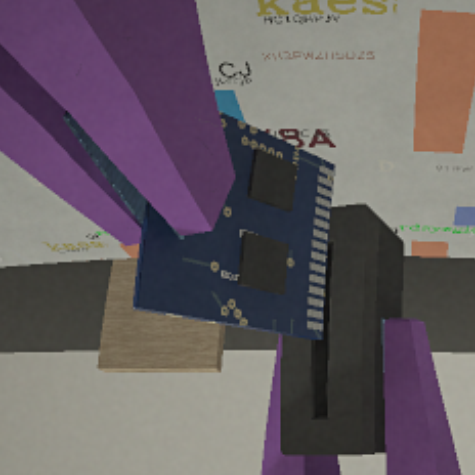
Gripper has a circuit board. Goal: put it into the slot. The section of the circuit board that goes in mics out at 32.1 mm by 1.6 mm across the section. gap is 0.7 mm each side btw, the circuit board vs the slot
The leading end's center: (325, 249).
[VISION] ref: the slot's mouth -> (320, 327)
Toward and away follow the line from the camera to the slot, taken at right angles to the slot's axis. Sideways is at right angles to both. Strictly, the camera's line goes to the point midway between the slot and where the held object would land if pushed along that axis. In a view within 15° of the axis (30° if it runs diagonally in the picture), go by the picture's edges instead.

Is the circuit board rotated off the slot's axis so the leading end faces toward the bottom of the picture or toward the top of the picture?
Up

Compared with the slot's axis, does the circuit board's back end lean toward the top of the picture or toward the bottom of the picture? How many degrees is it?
10 degrees down

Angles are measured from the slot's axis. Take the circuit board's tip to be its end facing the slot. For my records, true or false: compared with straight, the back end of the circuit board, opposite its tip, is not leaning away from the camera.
False

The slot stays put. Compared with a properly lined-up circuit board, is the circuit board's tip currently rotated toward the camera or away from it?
The tip is rotated 19° toward the camera.

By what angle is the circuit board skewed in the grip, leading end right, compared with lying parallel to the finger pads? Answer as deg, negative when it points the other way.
21

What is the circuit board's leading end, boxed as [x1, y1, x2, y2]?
[317, 165, 336, 340]

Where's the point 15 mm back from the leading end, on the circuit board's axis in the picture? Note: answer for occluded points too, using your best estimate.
(259, 228)

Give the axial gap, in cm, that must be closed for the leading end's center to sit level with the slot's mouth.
0.92 cm

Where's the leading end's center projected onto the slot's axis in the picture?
(299, 318)

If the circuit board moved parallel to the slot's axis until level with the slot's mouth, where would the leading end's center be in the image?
(344, 263)
